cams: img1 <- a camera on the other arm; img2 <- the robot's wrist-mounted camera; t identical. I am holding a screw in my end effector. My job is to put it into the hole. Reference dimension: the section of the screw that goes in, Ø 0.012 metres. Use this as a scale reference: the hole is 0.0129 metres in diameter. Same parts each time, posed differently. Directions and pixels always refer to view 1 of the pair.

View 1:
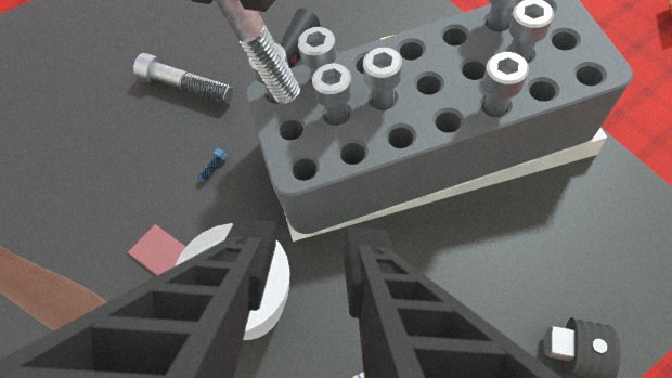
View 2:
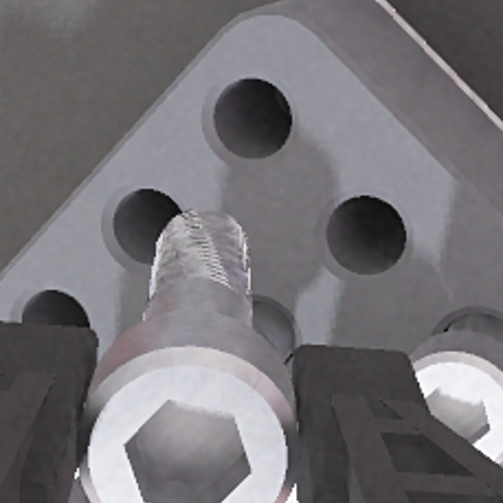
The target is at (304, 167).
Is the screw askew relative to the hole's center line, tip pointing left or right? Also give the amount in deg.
right, 12°
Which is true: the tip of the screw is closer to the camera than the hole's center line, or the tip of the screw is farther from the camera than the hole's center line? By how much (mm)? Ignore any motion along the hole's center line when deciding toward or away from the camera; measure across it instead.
farther, 11.2 mm
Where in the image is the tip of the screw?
(287, 94)

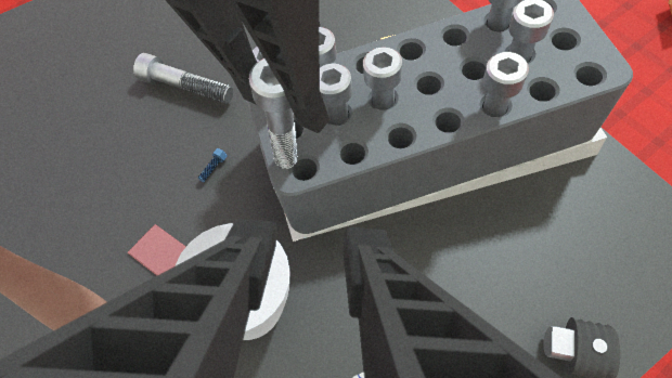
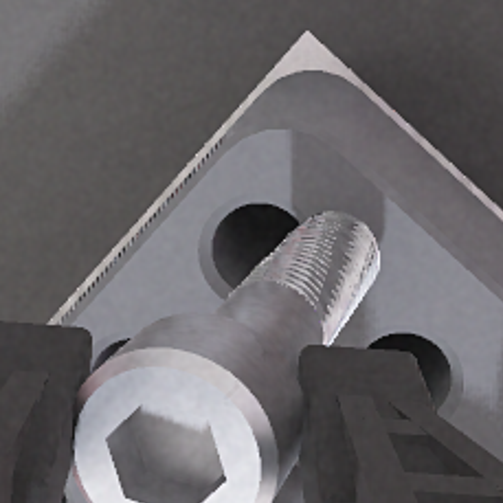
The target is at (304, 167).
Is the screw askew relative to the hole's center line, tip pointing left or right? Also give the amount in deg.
left, 6°
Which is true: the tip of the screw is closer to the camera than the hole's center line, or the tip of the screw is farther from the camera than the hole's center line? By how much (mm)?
farther, 7.1 mm
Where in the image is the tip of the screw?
(285, 158)

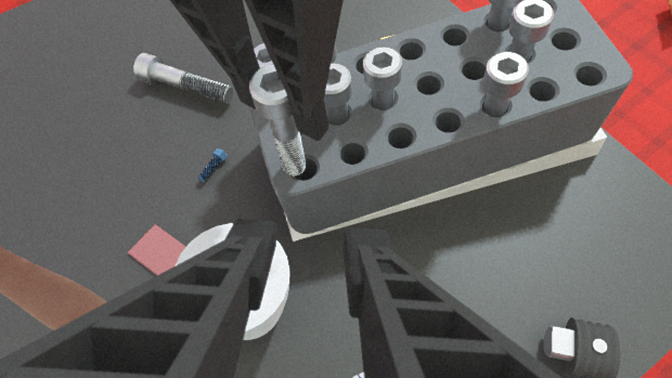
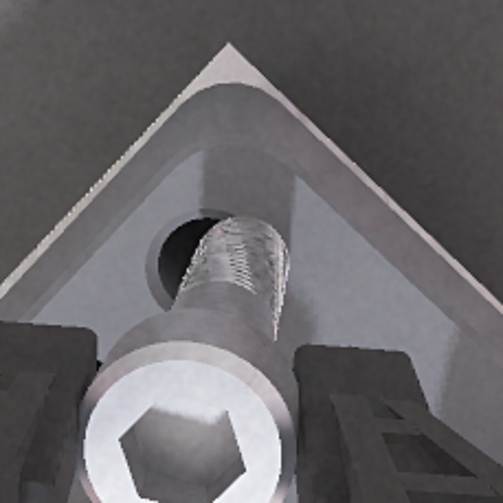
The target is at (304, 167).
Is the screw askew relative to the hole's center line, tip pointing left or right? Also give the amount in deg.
left, 2°
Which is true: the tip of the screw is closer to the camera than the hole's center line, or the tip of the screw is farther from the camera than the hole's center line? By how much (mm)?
farther, 2.4 mm
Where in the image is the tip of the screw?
(294, 166)

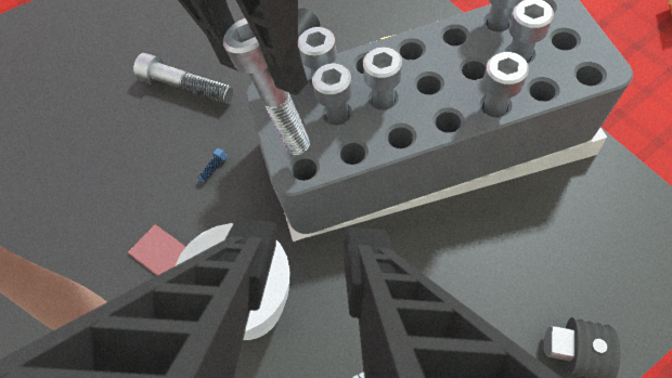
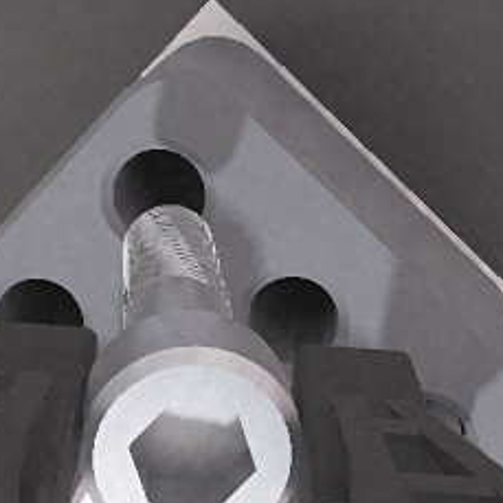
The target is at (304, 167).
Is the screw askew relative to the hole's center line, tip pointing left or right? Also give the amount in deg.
right, 6°
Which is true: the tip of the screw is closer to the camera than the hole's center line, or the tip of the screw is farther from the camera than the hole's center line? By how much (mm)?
farther, 5.1 mm
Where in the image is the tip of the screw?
(298, 145)

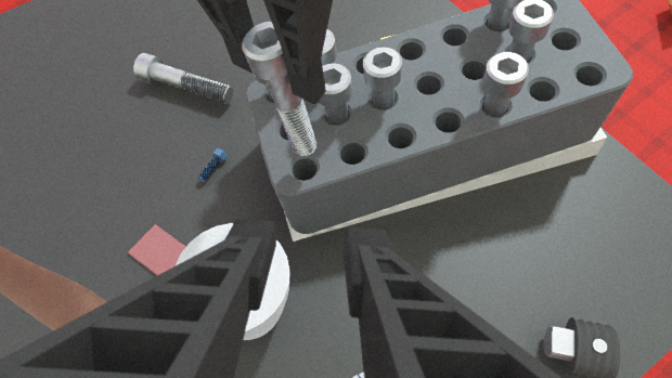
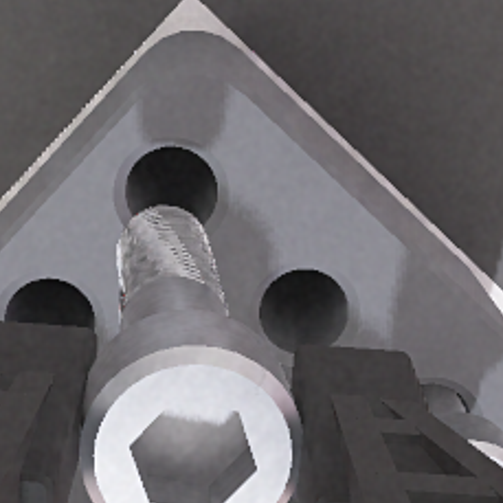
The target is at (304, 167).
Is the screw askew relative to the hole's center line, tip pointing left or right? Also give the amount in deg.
right, 2°
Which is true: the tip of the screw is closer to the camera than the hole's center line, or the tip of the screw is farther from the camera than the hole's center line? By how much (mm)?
farther, 2.2 mm
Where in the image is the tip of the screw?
(304, 146)
